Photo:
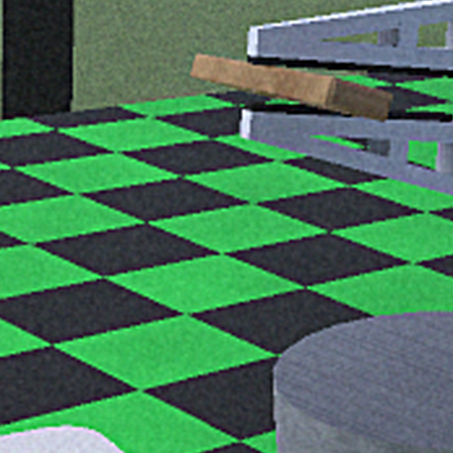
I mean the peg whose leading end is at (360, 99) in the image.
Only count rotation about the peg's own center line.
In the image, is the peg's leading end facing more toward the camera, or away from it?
toward
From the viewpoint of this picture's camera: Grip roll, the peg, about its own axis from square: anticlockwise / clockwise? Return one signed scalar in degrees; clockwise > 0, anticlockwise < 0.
12
